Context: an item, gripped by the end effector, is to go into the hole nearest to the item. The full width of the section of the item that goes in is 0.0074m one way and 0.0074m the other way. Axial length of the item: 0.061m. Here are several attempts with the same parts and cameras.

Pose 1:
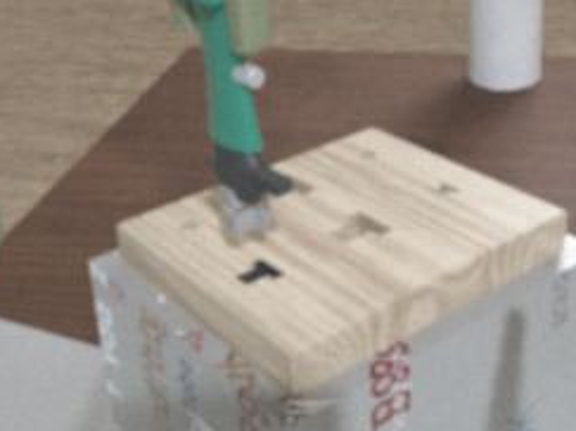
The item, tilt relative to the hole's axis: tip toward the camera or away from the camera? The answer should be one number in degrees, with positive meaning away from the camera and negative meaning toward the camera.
1
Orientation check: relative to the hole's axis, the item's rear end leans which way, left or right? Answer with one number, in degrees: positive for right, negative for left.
-2

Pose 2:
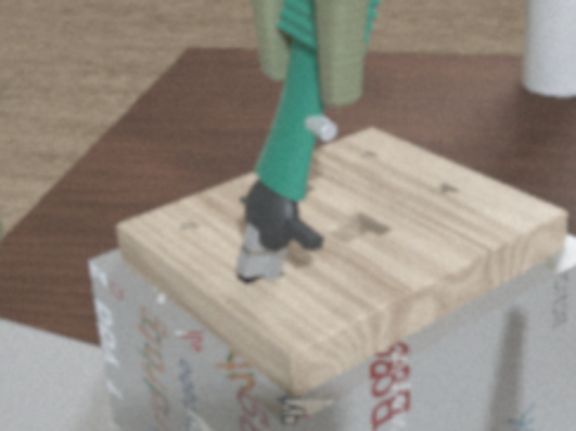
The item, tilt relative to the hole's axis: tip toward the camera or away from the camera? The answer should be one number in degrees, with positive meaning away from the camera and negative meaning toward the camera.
-5
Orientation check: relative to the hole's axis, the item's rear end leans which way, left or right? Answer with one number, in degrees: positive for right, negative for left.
19

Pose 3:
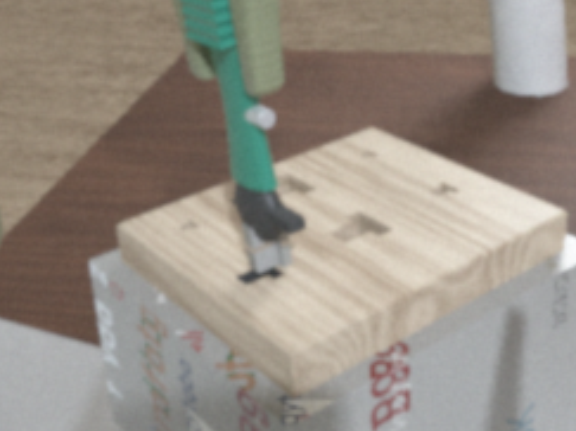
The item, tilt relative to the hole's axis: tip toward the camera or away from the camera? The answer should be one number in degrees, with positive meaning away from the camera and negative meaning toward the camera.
-3
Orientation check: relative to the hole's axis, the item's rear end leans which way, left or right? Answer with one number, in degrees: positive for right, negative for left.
-5
